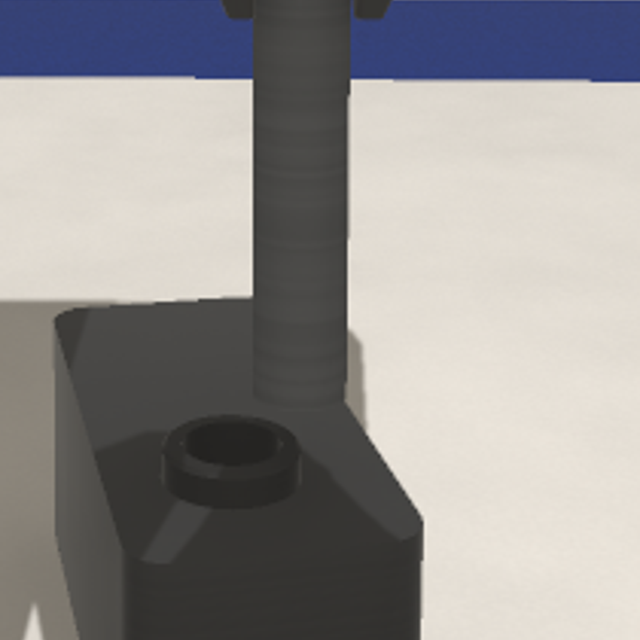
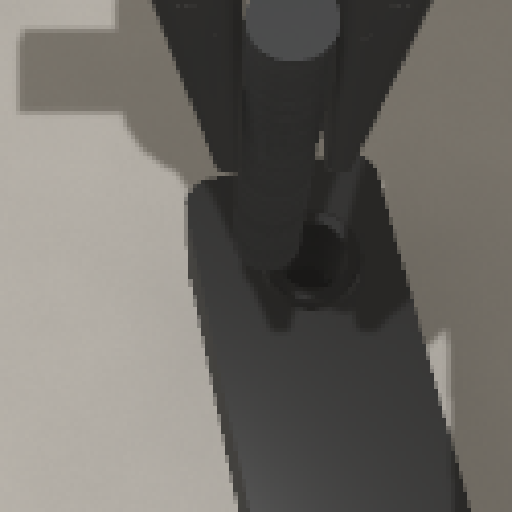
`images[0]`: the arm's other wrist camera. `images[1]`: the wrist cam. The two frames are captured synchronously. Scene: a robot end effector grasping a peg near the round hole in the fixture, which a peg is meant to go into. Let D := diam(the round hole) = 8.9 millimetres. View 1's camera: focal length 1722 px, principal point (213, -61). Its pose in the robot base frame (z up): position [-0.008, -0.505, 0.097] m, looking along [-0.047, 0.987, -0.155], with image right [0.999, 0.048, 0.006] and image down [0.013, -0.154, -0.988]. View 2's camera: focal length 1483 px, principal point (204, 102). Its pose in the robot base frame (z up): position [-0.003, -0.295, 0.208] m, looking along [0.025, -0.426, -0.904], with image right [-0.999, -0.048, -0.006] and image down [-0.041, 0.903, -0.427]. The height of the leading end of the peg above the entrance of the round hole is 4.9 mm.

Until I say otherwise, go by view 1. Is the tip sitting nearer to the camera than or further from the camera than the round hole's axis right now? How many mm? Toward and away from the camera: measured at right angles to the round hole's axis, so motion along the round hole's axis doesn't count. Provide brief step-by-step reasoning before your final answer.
View 1: tip at (299, 393), round hole at (231, 443)
View 2: tip at (266, 239), round hole at (312, 255)
Let g be the gap along the axis, d the offset away from view 1's camera, and s the offset to the right in view 1
s ≈ 6.0 mm
In view 1 it looks 4.3 mm out along the axis: 0.9 g + 0.43 d - 0.01 s = 4.3
In view 2 it looks 0.9 mm out along the axis: 0.34 g - 0.93 d - 0.15 s = 0.9
Solving: g = 4.9 mm, d = -0.1 mm
=> nearer, 0.1 mm
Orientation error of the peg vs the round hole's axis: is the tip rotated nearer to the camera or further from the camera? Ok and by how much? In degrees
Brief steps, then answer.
If it were straight, the peg would be seen about 66° from end-on
It's seen about 68° from end-on
Its rear end leans 68 - 66 = 2° further from the camera, so its tip points nearer to the camera
=> nearer, 2°
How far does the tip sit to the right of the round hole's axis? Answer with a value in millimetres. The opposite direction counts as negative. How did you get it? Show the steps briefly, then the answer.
Tip at (299, 393), round hole at (231, 443)
Gap along the axis ≈ 4.9 mm
Pushed straight in, it lands at (298, 445)
Its miss has a component of 67.1 px to the right
Scale that way ≈ 11.16 px/mm
Offset = 67.1 / 11.16 = 6.0 mm
=> 6.0
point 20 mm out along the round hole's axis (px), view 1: (233, 228)
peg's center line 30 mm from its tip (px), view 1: (301, 62)
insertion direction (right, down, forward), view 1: [-0.01, 0.99, 0.15]
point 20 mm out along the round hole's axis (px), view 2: (322, 197)
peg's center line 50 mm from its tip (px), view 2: (286, 68)
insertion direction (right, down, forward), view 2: [0.01, 0.43, 0.90]
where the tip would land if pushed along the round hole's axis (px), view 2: (265, 252)
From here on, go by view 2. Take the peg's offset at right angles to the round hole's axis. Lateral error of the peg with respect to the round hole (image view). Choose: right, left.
Left
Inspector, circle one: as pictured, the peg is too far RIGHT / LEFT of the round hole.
Left
